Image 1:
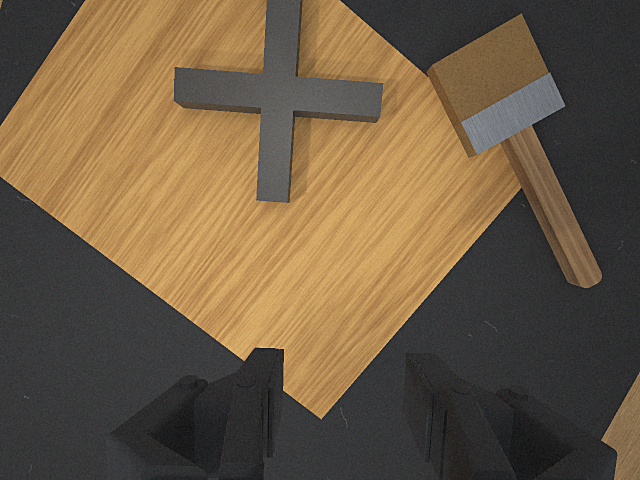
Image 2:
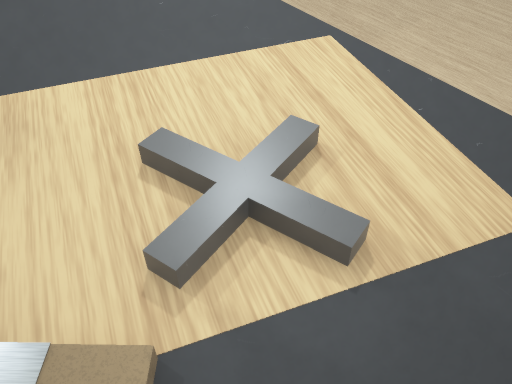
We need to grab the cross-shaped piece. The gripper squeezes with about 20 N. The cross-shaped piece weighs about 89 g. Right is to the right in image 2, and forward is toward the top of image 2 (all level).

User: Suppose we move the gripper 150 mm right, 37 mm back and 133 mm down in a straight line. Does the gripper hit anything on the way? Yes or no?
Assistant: Yes
